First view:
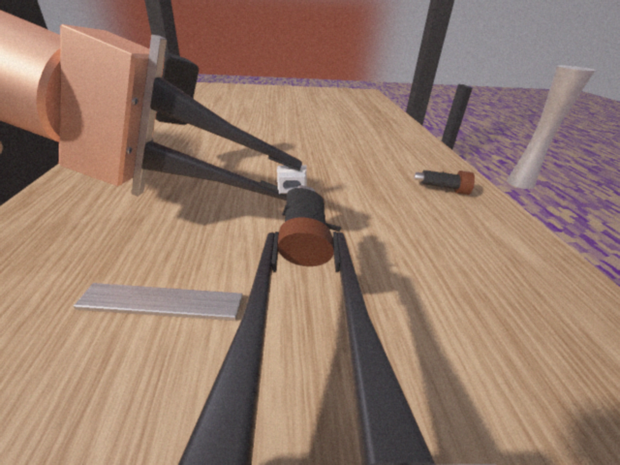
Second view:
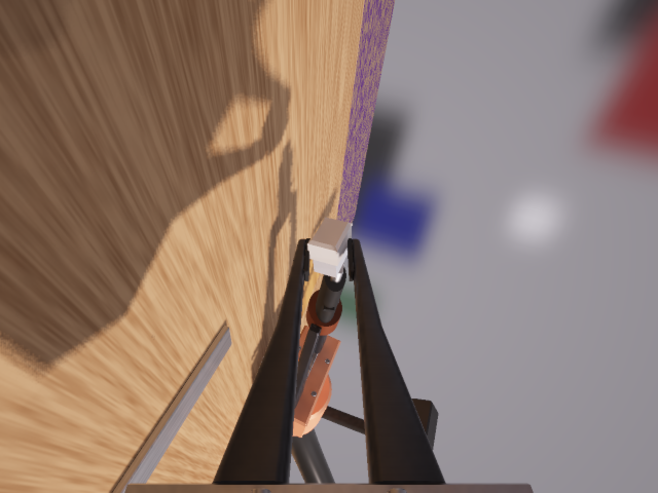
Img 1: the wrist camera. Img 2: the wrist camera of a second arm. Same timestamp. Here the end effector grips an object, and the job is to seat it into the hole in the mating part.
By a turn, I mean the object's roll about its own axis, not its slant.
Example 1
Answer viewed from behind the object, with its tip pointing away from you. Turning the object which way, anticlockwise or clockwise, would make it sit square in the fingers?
anticlockwise
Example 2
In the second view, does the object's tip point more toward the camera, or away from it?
toward
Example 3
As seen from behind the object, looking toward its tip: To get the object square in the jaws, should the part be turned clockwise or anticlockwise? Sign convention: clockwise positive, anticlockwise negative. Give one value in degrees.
-19
